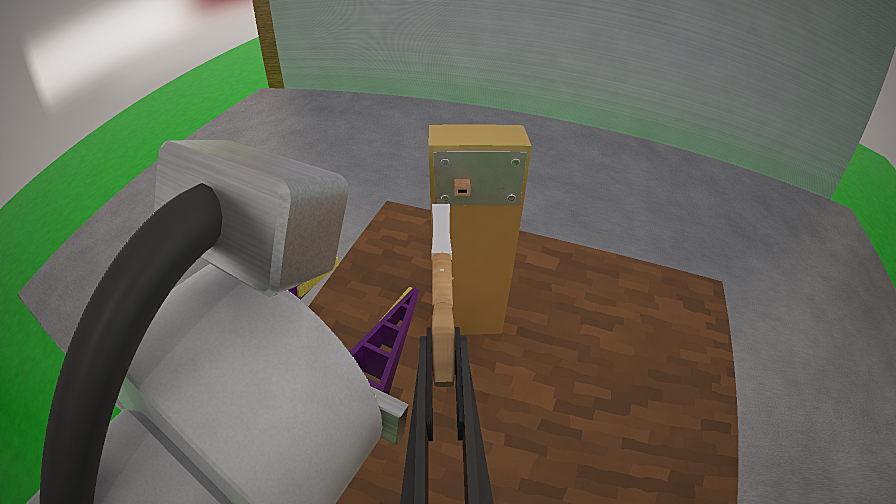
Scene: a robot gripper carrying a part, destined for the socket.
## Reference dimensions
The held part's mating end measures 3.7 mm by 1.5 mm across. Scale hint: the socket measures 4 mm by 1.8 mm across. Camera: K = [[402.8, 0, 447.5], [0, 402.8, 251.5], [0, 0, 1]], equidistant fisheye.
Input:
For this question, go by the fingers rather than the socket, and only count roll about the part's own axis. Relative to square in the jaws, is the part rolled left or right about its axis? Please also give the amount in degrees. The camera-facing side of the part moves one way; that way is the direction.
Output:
Hard to tell from this view: somewhere between 33 deg left and 6 deg right. A closer look or another angle would help.
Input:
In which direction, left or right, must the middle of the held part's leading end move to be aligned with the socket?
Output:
Right
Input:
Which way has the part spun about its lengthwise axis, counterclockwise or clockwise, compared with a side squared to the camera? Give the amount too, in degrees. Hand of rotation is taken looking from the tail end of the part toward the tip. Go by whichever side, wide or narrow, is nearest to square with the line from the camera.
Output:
Can't tell exactly from this view: probably between 26 deg clockwise and 13 deg counterclockwise. I'd look again from closer, or from another side.
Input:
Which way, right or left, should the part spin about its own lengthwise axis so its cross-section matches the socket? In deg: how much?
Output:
Hard to tell from this view: probably between 11 deg left and 27 deg right. I'd look again from closer, or from another side.
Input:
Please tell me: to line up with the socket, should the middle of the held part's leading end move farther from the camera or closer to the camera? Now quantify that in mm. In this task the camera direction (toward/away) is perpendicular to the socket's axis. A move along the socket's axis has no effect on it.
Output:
Farther, 1.6 mm
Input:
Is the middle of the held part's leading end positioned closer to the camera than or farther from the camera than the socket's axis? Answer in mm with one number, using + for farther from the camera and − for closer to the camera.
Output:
-1.6
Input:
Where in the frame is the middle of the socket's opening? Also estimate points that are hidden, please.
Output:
(462, 191)
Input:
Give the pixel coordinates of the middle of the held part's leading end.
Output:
(440, 200)
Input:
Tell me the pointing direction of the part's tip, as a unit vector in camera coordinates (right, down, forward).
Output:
[-0.02, -0.70, 0.72]
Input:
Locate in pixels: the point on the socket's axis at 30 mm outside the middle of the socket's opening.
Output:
(465, 230)
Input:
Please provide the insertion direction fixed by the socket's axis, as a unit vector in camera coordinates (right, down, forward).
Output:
[-0.02, -0.70, 0.72]
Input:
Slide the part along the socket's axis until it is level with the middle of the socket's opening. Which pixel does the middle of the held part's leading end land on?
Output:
(440, 189)
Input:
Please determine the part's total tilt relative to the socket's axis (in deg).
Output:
0 deg
